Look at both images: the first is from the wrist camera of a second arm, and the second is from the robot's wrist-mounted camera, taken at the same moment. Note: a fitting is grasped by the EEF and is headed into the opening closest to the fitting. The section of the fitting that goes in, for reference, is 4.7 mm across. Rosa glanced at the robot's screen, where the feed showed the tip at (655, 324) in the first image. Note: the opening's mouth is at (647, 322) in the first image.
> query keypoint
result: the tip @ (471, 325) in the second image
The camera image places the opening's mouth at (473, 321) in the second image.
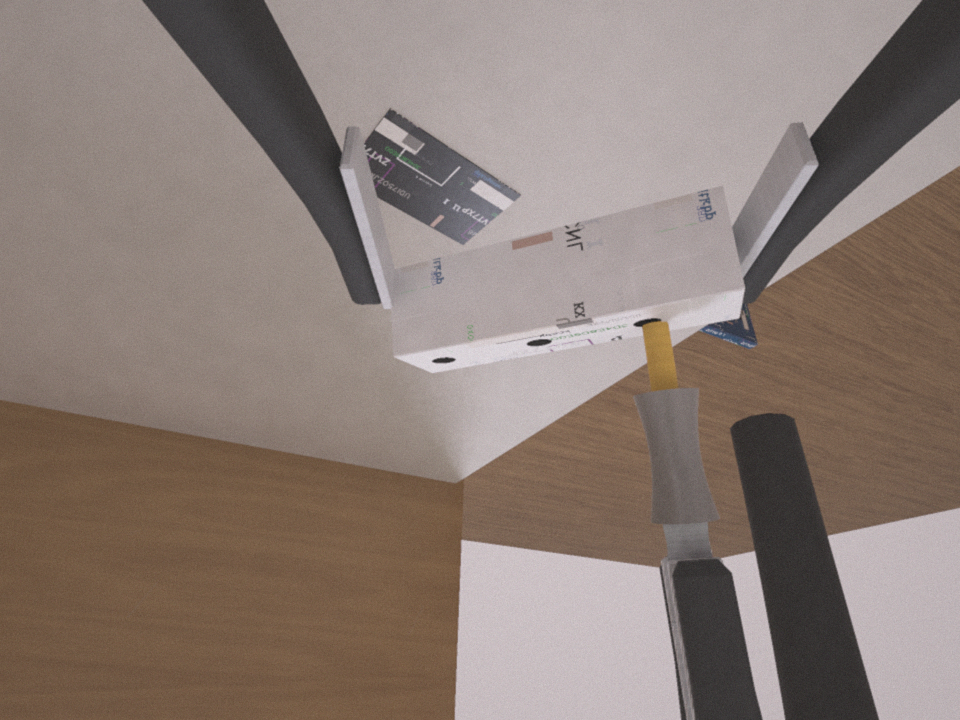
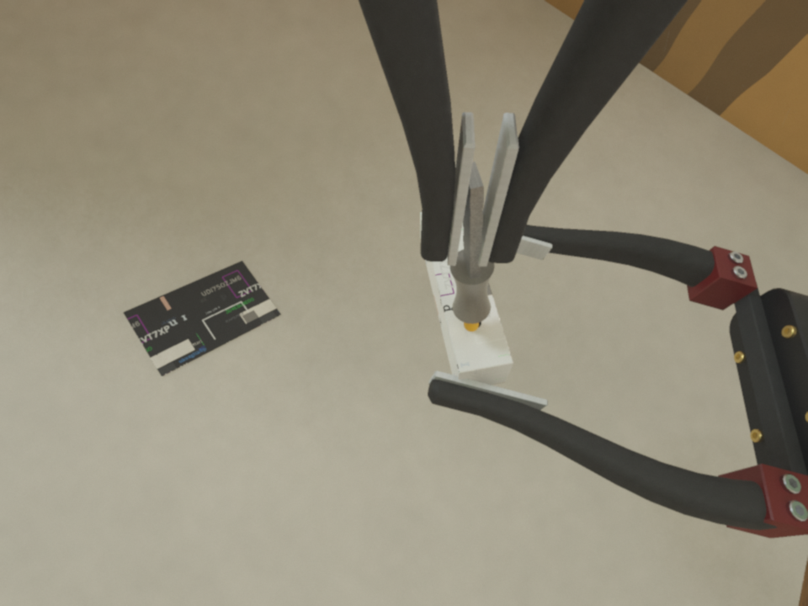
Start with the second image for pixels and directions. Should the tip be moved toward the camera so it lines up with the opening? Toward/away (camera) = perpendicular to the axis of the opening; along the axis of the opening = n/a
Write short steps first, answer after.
The second image: tip at (471, 325), opening at (473, 321)
The first image: tip at (655, 324), opening at (647, 322)
Let g be the gap along the axis, d the offset away from the second image's camera, and s the offset to the right in the second image
s ≈ -0.6 mm
In the second image it looks -1.3 mm out along the axis: 0.45 g + 0.89 d = -1.3
In the first image it looks 0.6 mm out along the axis: 0.96 g - 0.1 d - 0.26 s = 0.6
Solving: g = 0.3 mm, d = -1.6 mm
Answer: no
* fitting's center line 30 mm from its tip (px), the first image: (680, 491)
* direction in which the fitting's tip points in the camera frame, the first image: [-0.09, -0.98, 0.18]
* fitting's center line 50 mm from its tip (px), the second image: (472, 229)
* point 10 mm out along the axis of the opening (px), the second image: (476, 307)
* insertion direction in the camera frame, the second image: [0.05, 0.48, 0.88]
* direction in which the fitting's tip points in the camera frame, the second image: [0.12, 0.48, 0.87]
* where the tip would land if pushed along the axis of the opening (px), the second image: (471, 325)
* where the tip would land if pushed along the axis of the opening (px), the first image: (654, 323)
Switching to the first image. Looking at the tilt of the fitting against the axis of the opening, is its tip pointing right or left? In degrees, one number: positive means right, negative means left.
1
